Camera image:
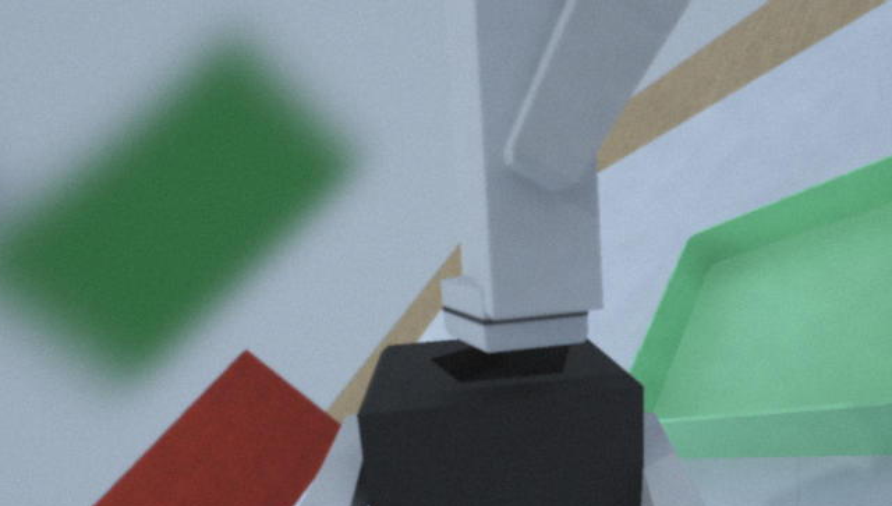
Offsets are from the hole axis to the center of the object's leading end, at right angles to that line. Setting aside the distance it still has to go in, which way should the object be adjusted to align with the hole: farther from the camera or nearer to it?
Farther

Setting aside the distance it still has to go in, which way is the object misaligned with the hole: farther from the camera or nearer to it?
Nearer

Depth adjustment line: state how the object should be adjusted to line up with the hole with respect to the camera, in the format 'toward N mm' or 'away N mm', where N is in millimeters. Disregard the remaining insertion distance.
away 15 mm

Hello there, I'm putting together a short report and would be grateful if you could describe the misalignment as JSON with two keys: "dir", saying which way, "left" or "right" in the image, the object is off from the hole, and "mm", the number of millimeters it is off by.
{"dir": "right", "mm": 4}

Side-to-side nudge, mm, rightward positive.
-4 mm

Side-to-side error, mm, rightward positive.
4 mm
